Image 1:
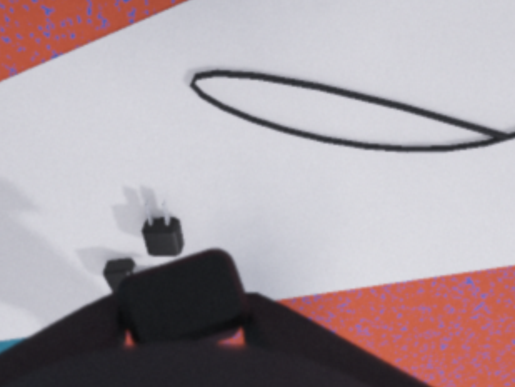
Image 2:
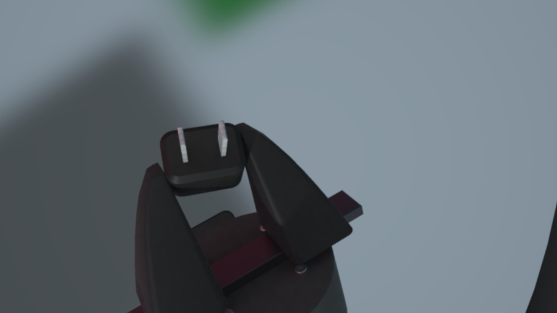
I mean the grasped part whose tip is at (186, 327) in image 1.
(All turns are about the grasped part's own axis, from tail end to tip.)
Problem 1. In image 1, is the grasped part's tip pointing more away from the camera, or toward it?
Away
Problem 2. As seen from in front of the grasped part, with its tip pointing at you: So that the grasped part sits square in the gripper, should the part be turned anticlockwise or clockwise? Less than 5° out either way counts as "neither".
Anticlockwise
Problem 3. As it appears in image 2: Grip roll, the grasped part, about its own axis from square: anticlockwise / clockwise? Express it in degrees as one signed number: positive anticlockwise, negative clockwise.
-18
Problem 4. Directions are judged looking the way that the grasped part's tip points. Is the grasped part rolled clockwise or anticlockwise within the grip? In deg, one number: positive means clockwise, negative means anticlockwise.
-18
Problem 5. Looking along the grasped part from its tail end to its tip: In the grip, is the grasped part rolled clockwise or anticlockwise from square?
Anticlockwise
